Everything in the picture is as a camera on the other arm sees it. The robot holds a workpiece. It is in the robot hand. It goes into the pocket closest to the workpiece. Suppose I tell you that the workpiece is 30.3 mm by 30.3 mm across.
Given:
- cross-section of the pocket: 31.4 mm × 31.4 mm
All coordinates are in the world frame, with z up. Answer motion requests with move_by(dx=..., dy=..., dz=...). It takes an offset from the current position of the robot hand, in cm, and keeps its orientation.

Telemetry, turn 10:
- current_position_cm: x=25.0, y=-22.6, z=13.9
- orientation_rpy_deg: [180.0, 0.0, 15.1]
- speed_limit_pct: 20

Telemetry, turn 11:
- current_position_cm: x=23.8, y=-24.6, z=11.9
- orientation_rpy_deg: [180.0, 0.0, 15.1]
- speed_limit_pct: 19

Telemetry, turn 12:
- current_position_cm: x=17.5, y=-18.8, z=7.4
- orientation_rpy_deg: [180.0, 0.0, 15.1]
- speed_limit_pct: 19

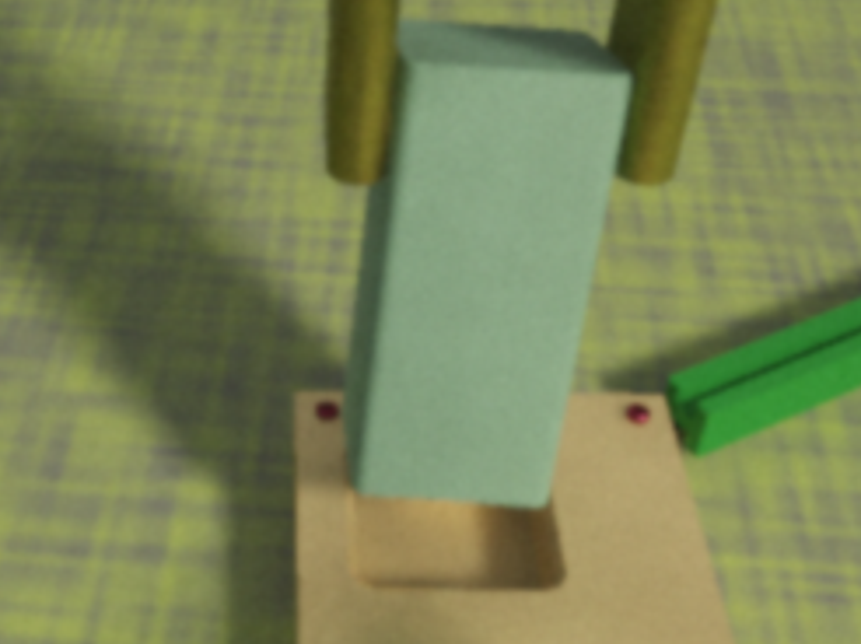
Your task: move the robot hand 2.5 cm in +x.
move_by(dx=2.5, dy=0.0, dz=0.0)

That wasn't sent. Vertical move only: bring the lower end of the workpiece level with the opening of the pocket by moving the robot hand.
move_by(dx=0.0, dy=0.0, dz=-0.9)

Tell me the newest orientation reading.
[180.0, 0.0, 15.1]
